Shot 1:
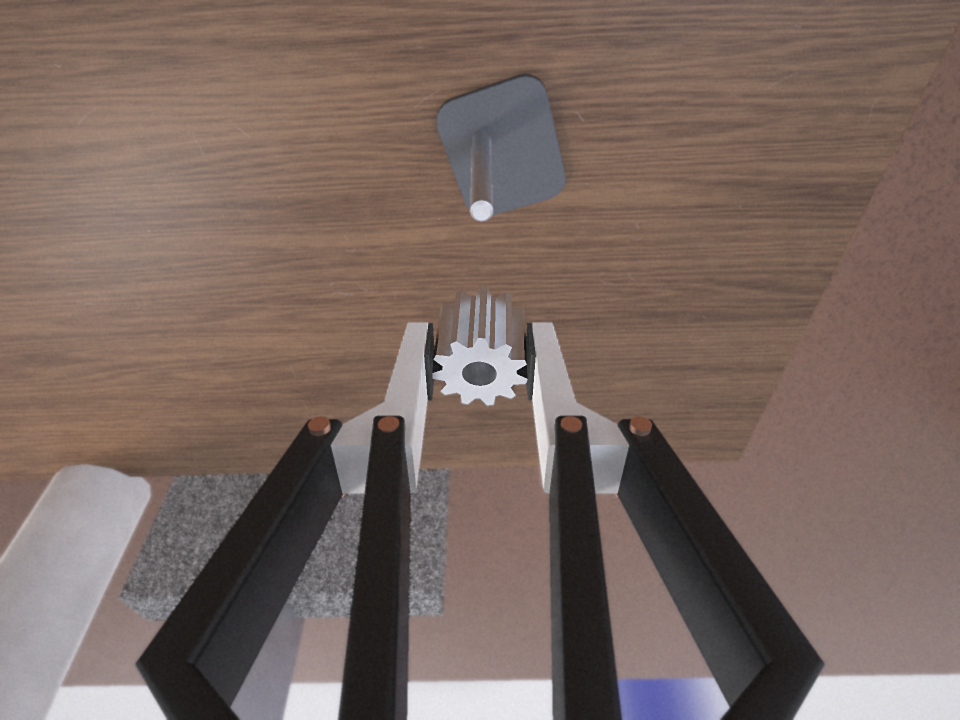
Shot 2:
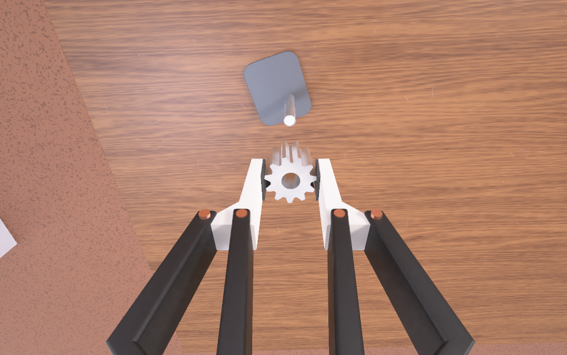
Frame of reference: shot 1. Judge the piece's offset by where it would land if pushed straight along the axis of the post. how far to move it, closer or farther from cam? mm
farther, 1.5 mm
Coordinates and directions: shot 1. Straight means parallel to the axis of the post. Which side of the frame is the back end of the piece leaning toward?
Left
